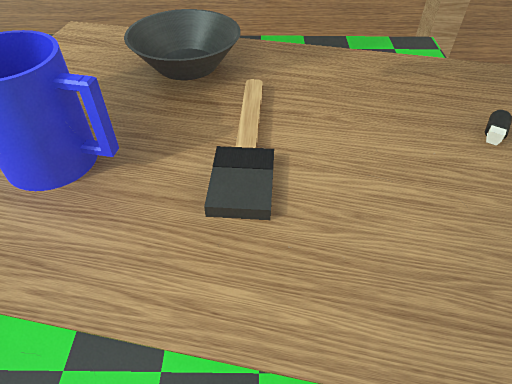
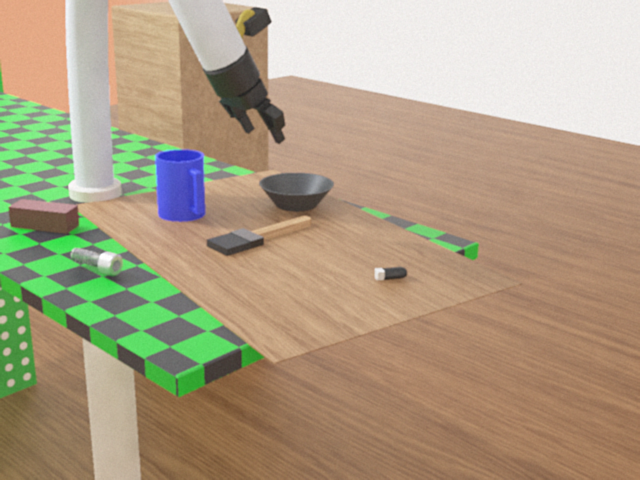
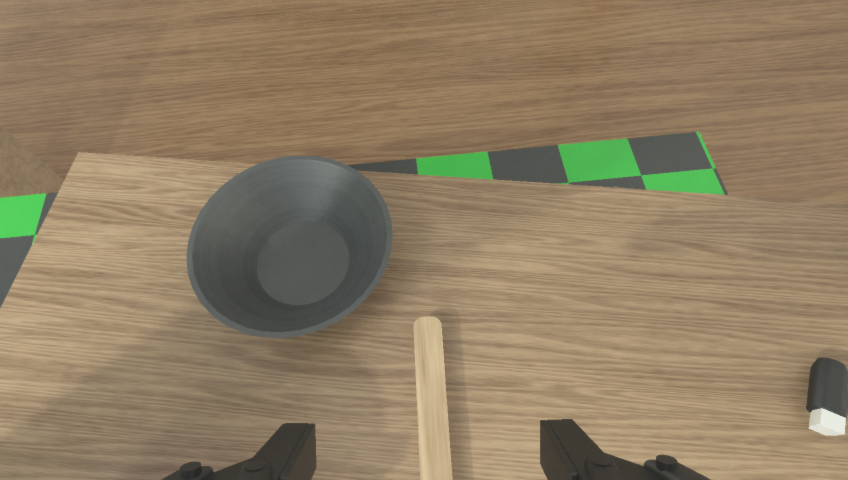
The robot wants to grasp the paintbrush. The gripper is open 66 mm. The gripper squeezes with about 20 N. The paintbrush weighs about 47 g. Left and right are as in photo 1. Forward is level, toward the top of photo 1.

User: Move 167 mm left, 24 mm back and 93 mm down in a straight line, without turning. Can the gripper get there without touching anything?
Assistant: No
